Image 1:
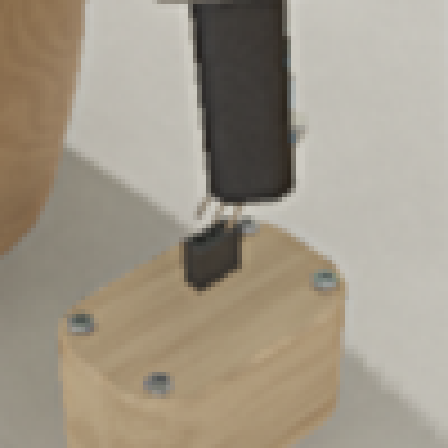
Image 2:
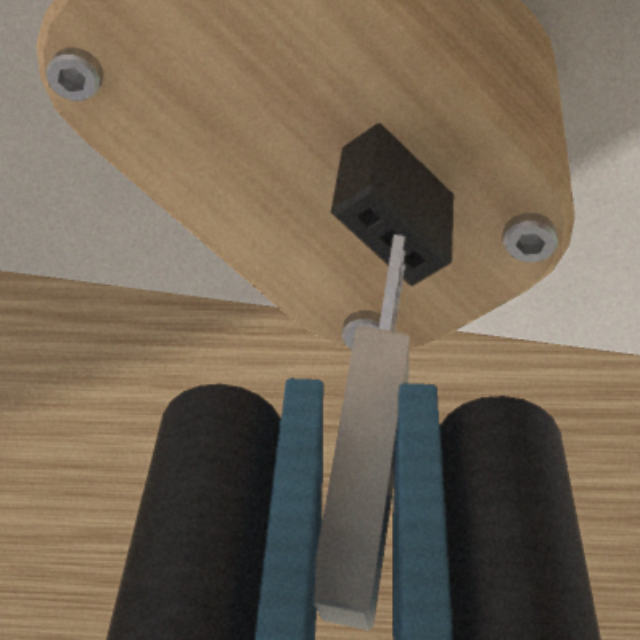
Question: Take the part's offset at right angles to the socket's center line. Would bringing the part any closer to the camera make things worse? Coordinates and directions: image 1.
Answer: No
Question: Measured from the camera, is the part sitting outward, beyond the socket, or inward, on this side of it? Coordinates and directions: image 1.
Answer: Outward
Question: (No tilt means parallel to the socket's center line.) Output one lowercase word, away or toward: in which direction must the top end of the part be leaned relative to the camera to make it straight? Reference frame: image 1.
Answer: away
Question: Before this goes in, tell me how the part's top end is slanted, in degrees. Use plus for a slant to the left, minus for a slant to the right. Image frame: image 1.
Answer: -25°
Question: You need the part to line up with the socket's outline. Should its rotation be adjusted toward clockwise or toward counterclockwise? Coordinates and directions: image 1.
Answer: It should be adjusted toward counterclockwise.
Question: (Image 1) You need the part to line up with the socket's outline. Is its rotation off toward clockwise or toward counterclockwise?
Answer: It's off toward clockwise.
